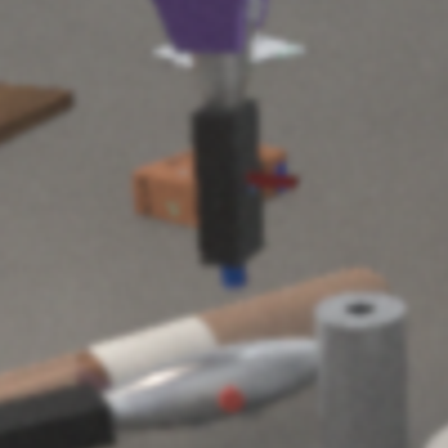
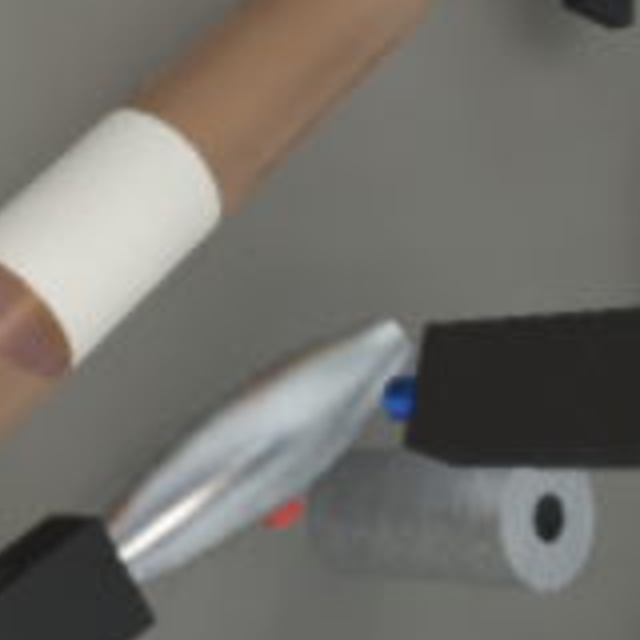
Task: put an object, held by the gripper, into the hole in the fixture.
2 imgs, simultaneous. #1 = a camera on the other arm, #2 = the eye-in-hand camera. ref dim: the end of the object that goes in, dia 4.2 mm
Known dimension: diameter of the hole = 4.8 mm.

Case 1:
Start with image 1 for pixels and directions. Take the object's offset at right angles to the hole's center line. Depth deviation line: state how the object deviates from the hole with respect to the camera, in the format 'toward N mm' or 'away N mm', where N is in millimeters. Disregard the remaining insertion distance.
away 12.6 mm
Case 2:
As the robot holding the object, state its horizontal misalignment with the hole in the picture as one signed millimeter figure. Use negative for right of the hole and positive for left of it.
+19.0 mm
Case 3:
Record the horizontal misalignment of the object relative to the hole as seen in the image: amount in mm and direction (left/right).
19.0 mm left
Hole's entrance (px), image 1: [360, 309]
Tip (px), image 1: [234, 284]
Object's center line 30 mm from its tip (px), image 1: [223, 99]
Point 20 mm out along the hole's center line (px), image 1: [356, 183]
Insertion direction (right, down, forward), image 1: [0.00, 0.94, 0.33]
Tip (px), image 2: [399, 398]
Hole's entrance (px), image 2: [549, 518]
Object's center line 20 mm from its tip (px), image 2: [585, 391]
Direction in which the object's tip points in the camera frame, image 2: [-0.76, -0.05, 0.65]
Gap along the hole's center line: 0.1 mm
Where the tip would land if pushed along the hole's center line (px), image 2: [397, 398]
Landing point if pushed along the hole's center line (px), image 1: [234, 285]
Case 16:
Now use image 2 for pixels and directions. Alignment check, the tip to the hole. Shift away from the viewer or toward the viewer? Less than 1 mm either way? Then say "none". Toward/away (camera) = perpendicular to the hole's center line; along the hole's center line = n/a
Away
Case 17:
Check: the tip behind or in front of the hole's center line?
In front
